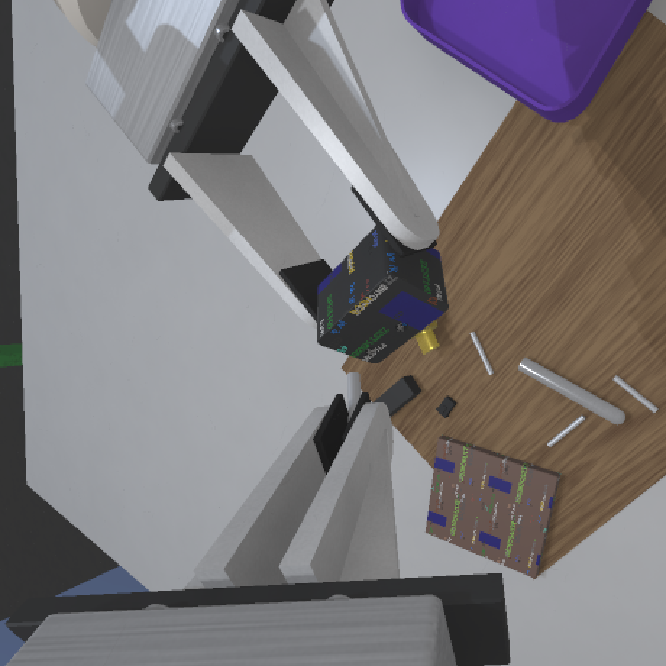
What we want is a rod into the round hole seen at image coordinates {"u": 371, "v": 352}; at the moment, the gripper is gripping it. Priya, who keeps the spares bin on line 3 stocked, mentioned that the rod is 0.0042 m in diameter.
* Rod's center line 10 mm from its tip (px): (354, 400)
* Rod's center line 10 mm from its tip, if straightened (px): (354, 400)
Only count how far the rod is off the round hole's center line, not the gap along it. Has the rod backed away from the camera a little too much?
Yes
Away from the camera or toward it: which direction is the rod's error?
Away from the camera.
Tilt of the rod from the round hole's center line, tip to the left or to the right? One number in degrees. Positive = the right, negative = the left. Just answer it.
0
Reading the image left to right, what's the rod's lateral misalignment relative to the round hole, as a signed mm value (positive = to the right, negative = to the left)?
-6.3 mm
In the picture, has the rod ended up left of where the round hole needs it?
Yes
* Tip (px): (353, 375)
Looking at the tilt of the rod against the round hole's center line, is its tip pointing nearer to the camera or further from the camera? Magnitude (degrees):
0°
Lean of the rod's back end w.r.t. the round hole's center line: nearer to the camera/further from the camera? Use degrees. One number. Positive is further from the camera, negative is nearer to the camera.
0
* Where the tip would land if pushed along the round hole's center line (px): (352, 359)
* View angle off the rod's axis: 58°
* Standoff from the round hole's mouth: 6.3 mm
